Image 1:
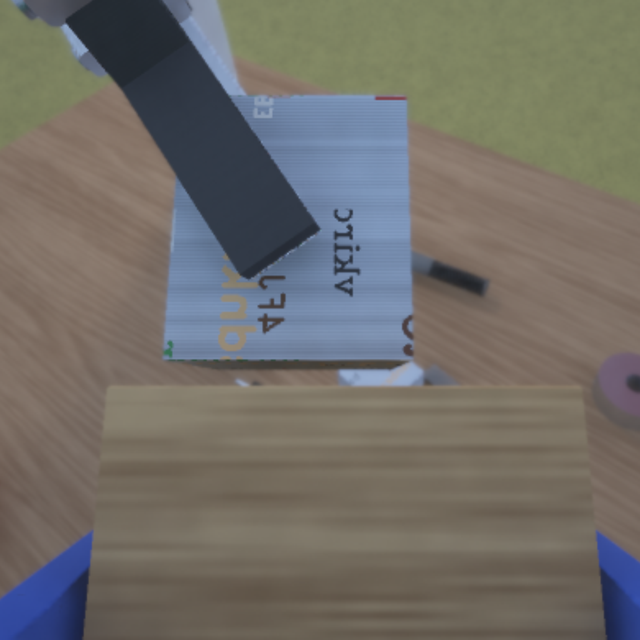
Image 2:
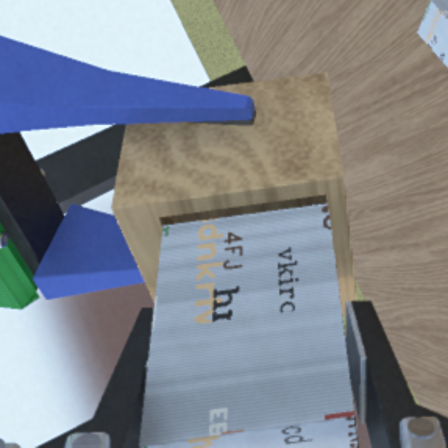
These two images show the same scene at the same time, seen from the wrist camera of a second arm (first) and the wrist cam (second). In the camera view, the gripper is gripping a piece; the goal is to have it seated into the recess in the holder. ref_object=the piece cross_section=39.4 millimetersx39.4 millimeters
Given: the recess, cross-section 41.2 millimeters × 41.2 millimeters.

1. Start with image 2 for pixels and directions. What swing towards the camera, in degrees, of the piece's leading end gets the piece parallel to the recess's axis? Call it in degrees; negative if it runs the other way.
0.0

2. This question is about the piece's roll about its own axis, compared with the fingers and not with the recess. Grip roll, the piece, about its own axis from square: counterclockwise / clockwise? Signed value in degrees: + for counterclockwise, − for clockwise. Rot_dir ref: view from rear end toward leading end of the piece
+8.4

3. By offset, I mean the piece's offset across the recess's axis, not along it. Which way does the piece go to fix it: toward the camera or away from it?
Away from the camera, 3.3 mm.

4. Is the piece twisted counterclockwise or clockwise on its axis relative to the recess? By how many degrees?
0.0°
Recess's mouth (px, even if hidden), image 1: (313, 387)
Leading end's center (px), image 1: (297, 366)
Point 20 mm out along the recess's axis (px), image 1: (315, 281)
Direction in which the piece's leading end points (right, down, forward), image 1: [0.00, 0.97, -0.24]
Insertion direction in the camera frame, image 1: [0.00, 0.97, -0.24]
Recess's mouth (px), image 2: (254, 253)
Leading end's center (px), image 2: (257, 260)
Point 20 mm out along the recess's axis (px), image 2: (256, 329)
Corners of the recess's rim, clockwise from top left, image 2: (158, 217), (325, 194), (337, 284), (192, 304)
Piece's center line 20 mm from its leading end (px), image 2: (259, 339)
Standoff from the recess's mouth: 4.0 mm
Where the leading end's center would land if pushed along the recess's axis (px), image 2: (257, 246)
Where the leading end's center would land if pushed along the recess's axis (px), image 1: (297, 387)
